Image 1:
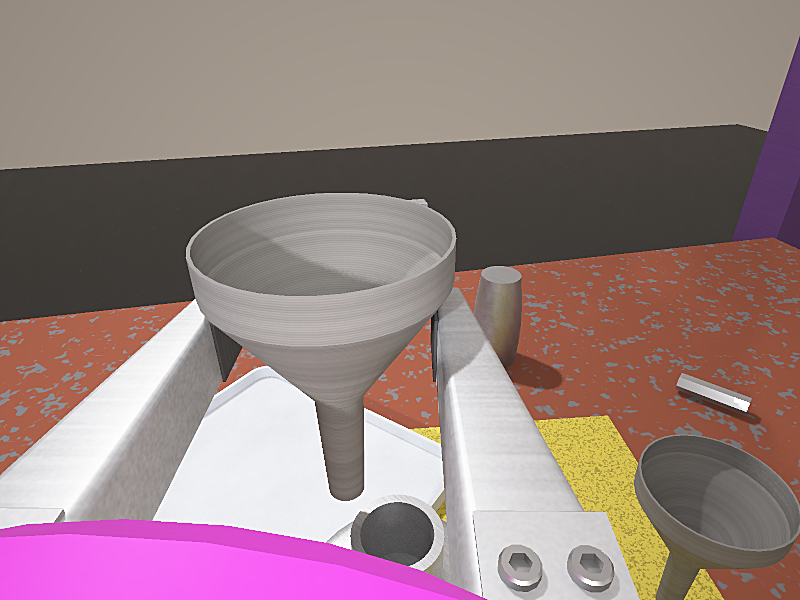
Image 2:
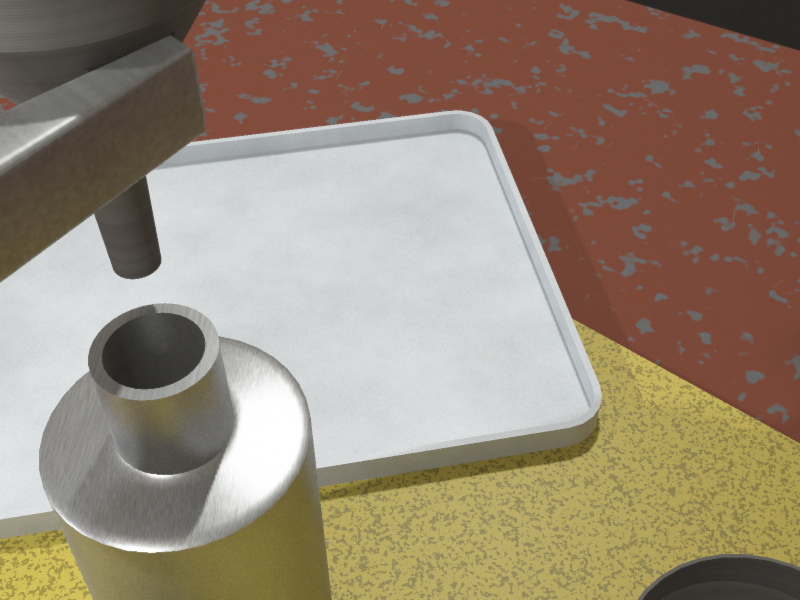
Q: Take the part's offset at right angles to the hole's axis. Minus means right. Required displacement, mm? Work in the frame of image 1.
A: -14 mm
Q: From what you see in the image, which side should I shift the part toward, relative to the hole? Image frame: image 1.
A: The right
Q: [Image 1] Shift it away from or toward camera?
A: Toward
